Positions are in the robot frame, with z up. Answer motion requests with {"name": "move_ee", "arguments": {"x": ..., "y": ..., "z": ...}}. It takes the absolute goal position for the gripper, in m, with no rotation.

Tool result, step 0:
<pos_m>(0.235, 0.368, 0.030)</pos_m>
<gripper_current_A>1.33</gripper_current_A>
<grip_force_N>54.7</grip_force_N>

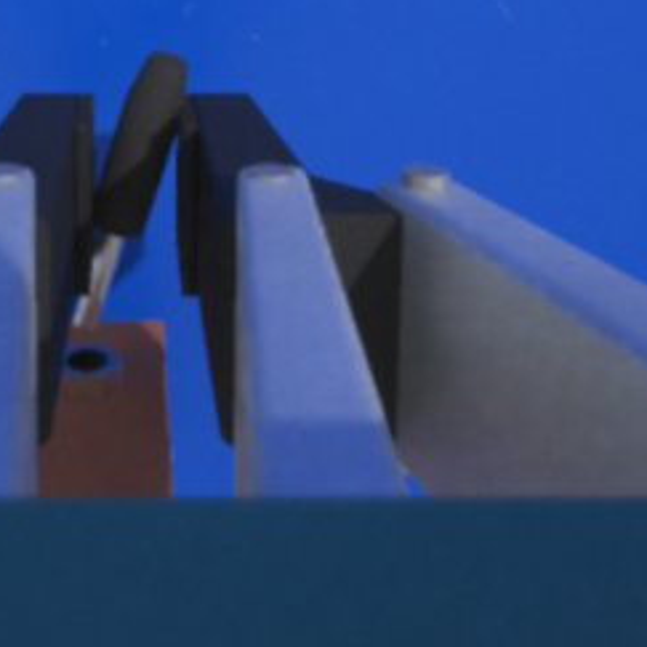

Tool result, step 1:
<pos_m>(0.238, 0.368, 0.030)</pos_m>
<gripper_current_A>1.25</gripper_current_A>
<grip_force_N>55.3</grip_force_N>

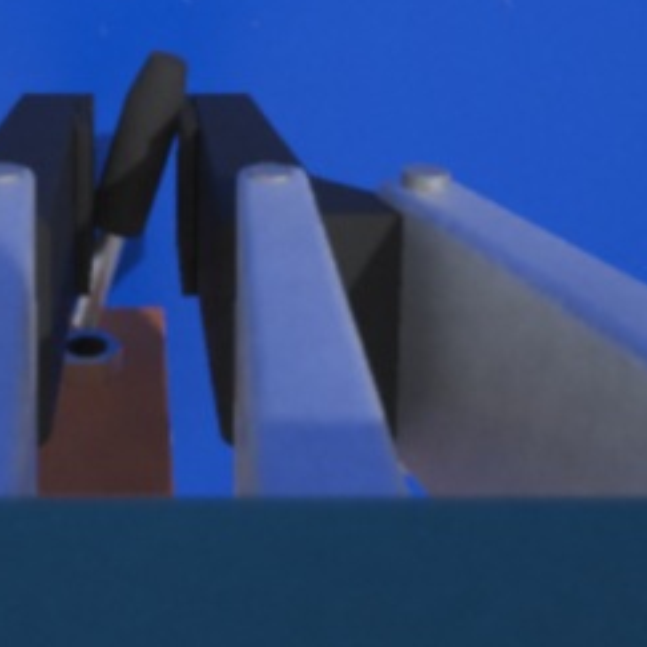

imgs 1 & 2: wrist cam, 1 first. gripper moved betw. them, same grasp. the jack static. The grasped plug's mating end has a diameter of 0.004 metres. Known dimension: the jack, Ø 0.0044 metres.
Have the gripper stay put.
{"name": "move_ee", "arguments": {"x": 0.238, "y": 0.368, "z": 0.030}}
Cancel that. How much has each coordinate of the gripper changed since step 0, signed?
(0.003, 0.000, 0.000)
